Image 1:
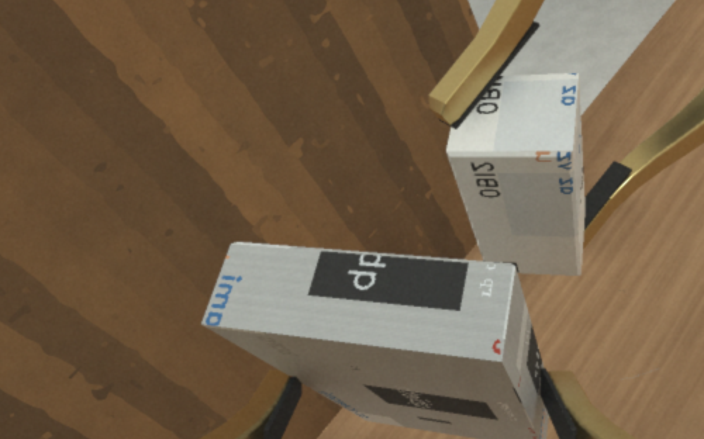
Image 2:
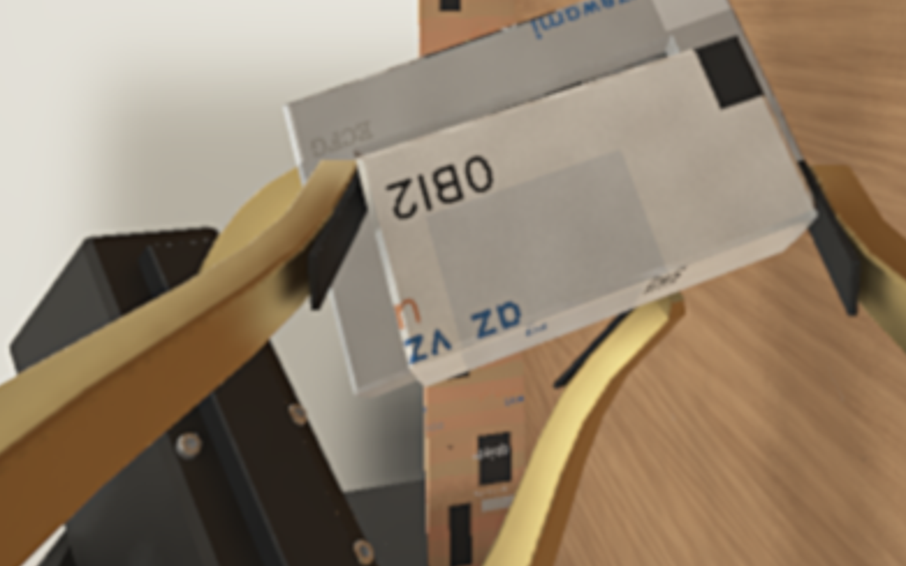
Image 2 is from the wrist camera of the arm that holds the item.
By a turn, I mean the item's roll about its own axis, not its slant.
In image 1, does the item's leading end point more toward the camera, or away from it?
toward
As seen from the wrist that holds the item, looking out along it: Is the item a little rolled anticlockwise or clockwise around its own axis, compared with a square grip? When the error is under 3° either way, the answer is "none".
anticlockwise
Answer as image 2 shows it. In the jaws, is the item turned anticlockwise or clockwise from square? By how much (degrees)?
21° anticlockwise
